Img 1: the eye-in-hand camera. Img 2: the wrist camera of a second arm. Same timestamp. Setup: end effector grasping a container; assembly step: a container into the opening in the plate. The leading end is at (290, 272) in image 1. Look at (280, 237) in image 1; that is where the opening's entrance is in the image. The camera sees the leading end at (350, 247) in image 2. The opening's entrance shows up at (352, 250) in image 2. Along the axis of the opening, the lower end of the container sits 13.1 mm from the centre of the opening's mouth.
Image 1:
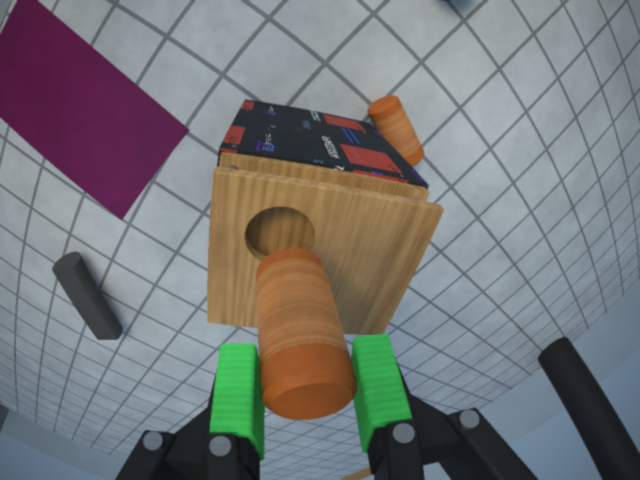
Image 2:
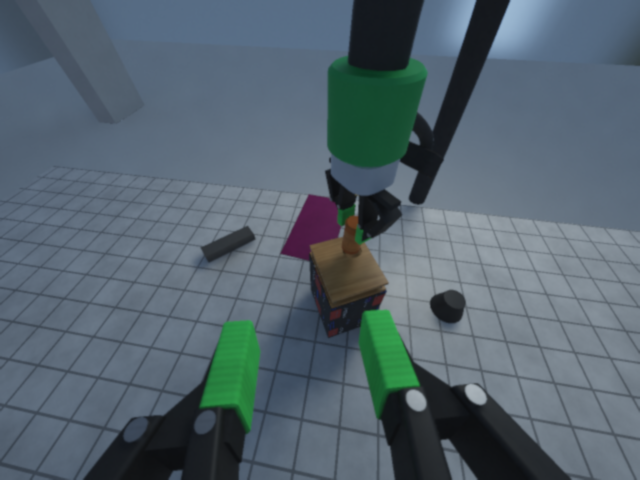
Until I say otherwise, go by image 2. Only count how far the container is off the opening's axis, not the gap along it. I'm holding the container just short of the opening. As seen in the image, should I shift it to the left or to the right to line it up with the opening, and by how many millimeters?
To the right, 2.4 mm
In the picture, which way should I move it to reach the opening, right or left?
right
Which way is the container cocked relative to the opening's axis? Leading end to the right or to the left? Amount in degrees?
Left, 2 deg
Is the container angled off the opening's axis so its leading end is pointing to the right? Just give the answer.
No
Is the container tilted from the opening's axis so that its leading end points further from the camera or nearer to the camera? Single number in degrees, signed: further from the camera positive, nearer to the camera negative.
3
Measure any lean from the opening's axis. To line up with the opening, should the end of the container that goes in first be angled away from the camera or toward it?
toward
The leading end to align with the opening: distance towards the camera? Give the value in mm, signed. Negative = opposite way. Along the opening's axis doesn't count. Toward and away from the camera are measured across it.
-6.5
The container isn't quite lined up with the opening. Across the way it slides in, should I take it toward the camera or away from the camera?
away
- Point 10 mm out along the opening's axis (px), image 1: (280, 253)
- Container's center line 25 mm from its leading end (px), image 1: (298, 326)
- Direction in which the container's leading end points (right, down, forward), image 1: [-0.17, -0.57, 0.81]
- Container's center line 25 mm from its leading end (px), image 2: (353, 235)
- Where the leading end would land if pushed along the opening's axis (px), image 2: (349, 253)
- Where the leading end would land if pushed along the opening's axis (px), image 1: (288, 250)
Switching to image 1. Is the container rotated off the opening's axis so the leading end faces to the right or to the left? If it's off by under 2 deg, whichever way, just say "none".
Left
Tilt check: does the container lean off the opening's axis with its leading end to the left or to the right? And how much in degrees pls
Left, 3 deg
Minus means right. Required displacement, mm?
3.0 mm
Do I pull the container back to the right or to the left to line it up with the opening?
left
